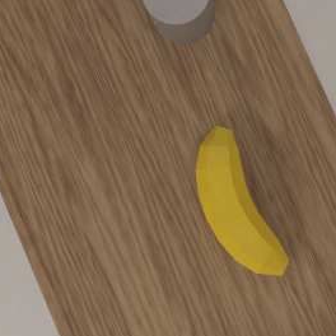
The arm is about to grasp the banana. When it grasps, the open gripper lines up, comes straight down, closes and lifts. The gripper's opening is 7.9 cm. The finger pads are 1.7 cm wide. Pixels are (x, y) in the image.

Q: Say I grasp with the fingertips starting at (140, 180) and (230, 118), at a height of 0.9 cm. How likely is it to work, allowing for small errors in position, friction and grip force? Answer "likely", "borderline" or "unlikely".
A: borderline
